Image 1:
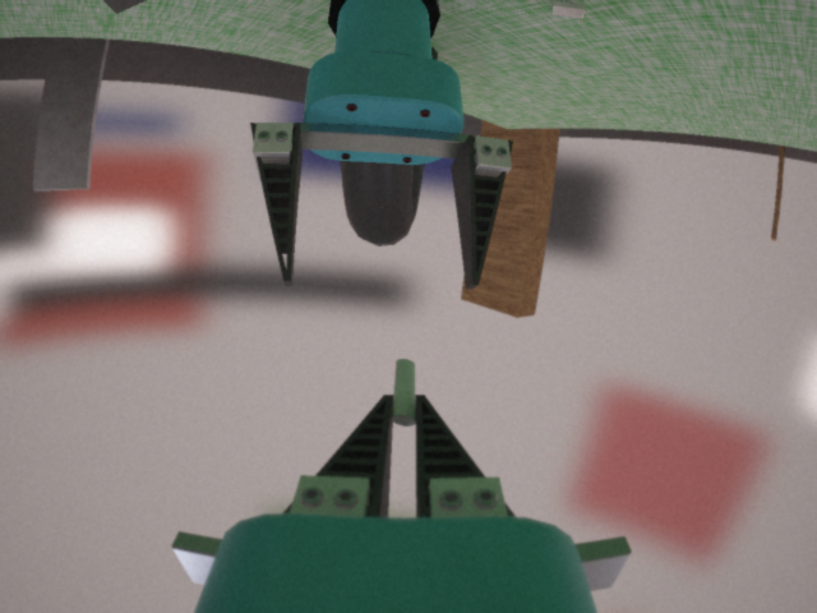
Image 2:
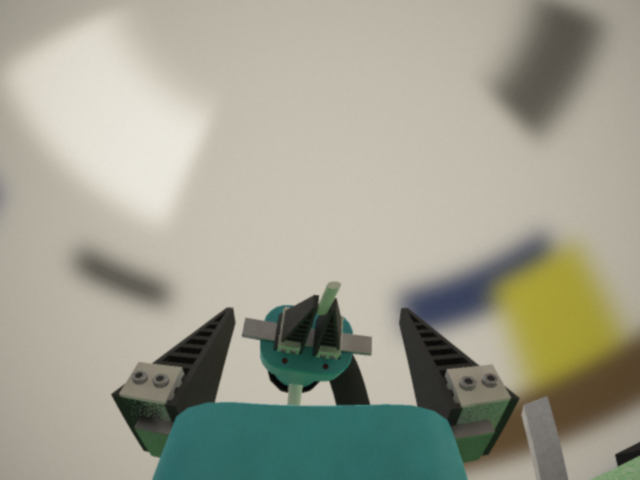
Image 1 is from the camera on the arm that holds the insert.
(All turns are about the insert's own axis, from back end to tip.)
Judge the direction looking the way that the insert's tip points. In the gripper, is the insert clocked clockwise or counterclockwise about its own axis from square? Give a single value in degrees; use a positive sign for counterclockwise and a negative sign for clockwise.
-15
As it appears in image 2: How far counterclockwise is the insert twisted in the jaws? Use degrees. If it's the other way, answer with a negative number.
15
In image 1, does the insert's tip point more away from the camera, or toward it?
Away
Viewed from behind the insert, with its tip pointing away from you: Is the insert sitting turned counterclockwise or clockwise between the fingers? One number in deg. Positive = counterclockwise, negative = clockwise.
-15
